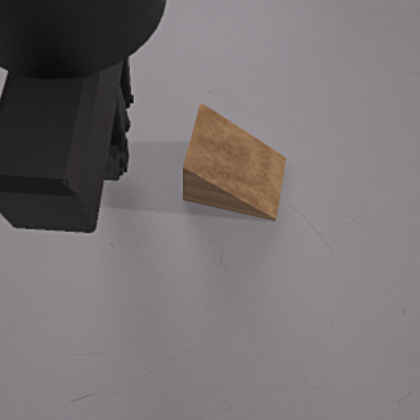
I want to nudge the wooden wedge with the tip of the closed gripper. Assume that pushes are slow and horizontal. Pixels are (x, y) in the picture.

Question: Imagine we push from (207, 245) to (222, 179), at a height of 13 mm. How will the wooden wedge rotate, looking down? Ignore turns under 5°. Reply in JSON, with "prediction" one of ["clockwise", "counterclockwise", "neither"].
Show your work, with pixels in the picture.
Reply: In the picture, it goes mostly up.
The center of mass is at (224, 165).
The push's line passes through the center of mass.
Pushing up, through the center of mass, slides it with almost no turn.
Answer: {"prediction": "neither"}
